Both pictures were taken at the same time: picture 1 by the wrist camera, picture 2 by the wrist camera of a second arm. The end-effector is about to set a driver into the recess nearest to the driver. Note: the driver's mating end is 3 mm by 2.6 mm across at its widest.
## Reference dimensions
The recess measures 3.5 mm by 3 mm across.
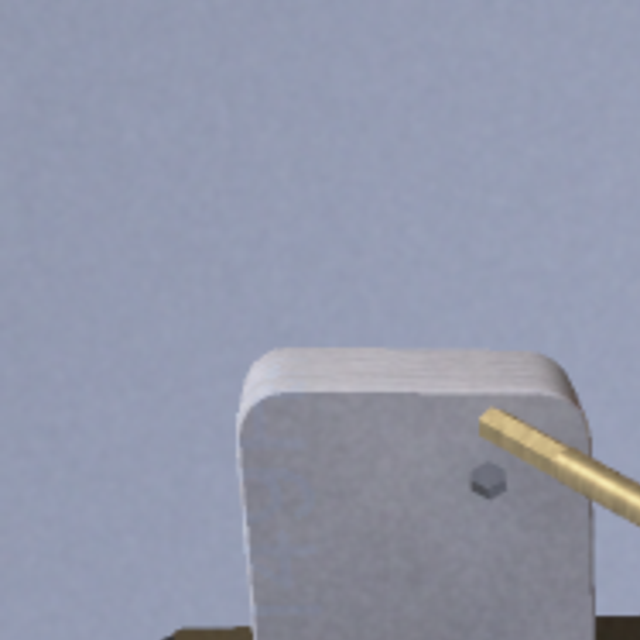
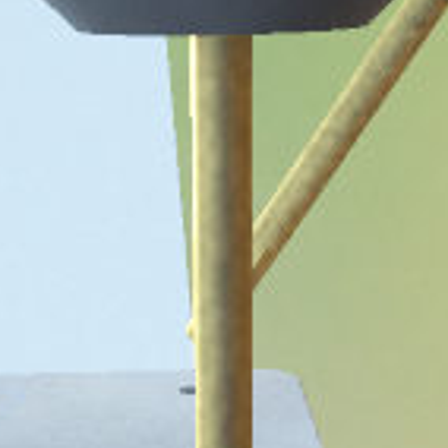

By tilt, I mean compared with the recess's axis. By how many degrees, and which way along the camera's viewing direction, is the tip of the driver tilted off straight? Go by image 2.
9.3° away from the camera

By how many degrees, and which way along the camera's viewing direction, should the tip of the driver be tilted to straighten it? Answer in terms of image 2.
9.3° toward the camera

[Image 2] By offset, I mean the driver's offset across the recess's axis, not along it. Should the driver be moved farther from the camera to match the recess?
No

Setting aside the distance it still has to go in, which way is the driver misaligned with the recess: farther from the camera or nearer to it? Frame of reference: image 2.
Farther

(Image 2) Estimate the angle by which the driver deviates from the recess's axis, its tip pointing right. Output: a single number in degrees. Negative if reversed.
-33.2

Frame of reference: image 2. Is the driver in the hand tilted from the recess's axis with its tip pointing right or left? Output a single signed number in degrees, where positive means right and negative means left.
-33.2
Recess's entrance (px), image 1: (489, 480)
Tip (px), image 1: (490, 422)
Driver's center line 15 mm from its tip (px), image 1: (607, 487)
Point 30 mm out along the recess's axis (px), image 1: (513, 589)
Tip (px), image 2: (198, 340)
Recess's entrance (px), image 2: (198, 390)
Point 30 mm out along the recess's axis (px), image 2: (193, 5)
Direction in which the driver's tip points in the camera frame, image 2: [-0.53, 0.74, 0.41]
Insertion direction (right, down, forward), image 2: [0.02, 0.95, 0.33]
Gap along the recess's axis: 2.9 mm
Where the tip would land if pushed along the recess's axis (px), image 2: (198, 374)
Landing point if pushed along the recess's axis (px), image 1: (488, 414)

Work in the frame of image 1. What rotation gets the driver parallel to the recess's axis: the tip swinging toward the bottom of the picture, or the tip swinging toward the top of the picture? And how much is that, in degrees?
Down, 11.7 degrees
